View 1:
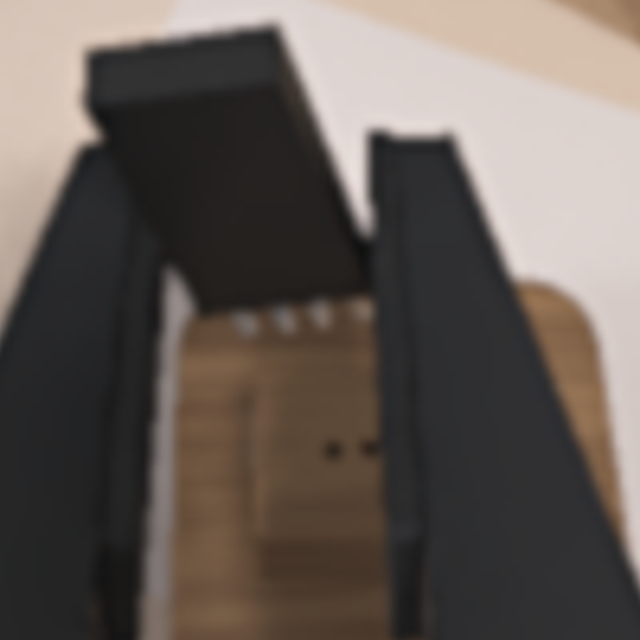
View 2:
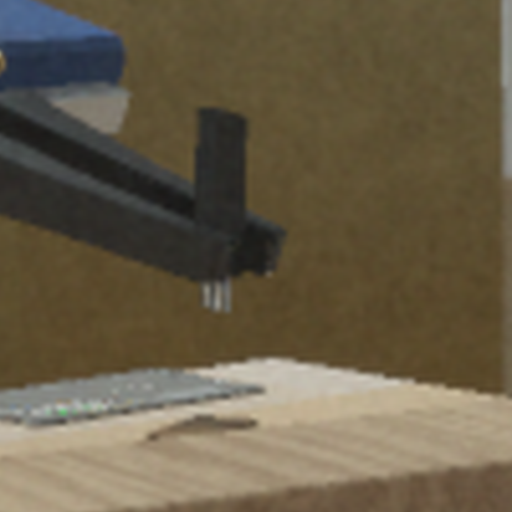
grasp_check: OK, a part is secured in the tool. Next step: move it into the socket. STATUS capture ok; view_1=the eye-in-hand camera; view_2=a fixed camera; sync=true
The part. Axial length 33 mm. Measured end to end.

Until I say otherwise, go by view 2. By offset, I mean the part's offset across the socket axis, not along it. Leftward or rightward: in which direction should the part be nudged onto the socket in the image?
Leftward

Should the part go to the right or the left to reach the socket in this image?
The left

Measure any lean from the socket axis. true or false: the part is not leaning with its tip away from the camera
true

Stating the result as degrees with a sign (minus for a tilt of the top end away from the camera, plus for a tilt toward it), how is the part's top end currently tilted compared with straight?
-13°

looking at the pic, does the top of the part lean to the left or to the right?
right

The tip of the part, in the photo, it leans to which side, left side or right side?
left

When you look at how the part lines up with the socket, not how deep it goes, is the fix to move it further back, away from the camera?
No

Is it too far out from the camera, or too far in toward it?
Too far out from the camera, 5.7 mm.
